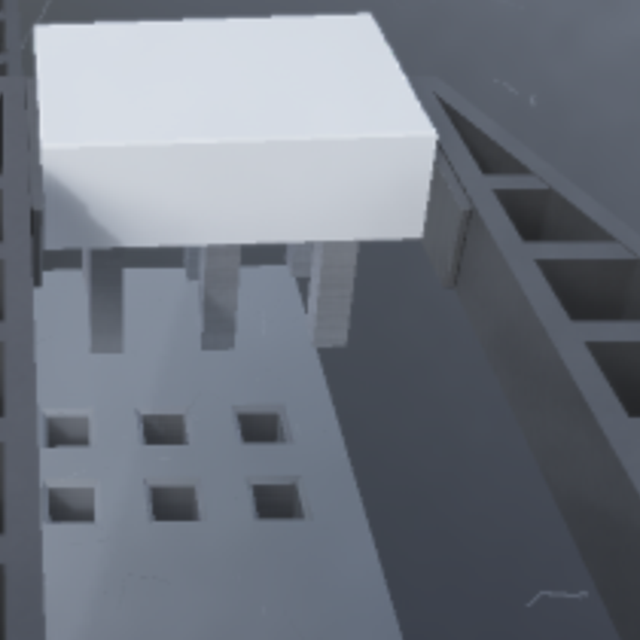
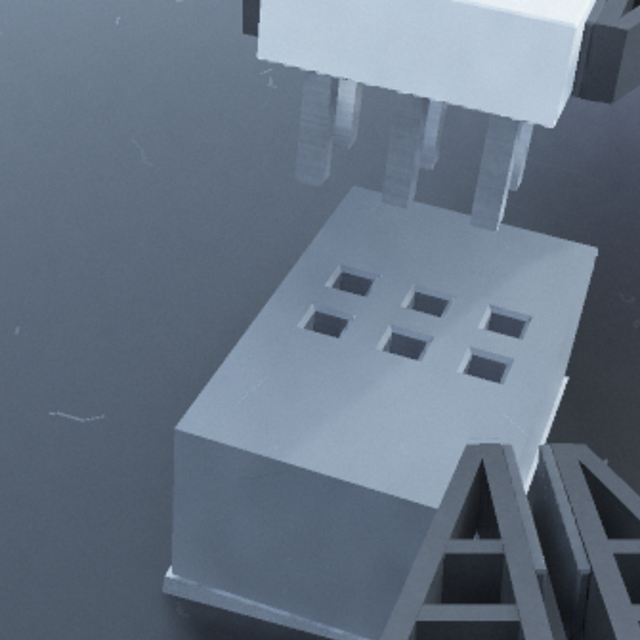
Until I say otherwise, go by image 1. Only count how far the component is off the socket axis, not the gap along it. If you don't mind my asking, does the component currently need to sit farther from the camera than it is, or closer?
closer

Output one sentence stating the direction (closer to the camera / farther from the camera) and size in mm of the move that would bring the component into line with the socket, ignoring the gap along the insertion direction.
Move it 2.0 mm closer to the camera.

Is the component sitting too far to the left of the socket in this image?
No

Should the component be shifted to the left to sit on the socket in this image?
Yes

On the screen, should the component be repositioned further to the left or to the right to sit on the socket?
It should be repositioned further to the left.
